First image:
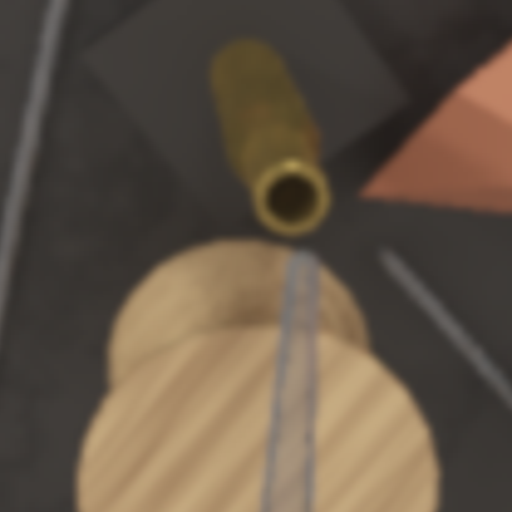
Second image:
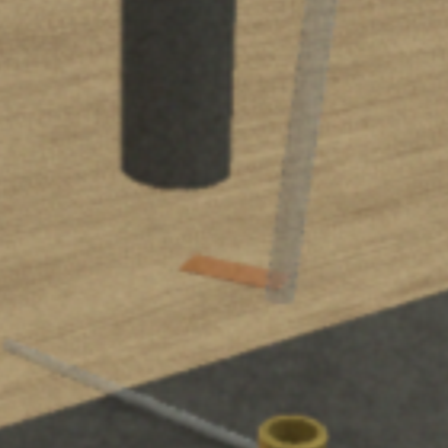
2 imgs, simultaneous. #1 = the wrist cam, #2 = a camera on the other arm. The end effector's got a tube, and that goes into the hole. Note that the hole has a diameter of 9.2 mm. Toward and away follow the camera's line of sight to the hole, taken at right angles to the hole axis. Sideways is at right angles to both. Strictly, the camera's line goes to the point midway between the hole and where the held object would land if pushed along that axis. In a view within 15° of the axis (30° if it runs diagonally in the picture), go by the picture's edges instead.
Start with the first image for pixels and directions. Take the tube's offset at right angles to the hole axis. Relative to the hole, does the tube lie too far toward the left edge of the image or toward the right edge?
It lies too far toward the left edge.
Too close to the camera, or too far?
Too far.
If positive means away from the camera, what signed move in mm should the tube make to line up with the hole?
-3.8 mm
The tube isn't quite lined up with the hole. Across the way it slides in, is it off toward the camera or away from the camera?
away
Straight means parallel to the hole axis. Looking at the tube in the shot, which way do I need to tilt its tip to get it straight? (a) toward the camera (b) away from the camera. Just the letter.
a
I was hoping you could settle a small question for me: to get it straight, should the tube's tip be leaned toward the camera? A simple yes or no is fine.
Yes
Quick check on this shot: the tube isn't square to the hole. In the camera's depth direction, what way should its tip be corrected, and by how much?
Toward the camera, 5°
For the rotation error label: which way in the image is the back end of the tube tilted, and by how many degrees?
Left, 5°
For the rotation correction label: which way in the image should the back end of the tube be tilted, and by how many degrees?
Right, 5°
